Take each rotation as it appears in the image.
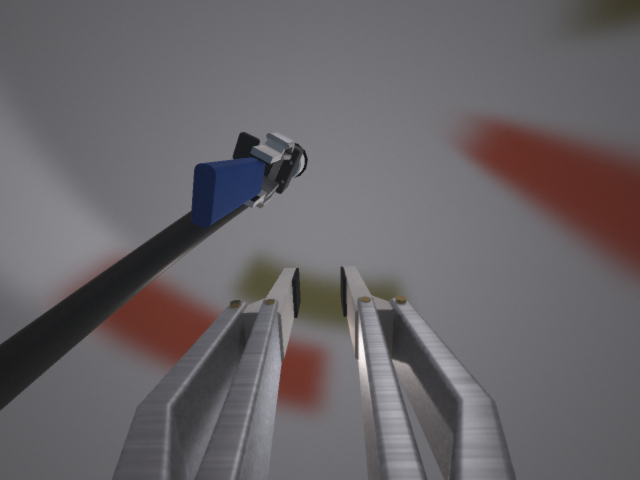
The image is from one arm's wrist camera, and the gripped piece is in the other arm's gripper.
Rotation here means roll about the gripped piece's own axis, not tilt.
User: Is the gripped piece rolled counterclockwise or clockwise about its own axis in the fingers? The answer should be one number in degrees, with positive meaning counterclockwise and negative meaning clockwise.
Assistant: 12
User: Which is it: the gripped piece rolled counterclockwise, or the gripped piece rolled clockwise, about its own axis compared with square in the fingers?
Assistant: Counterclockwise
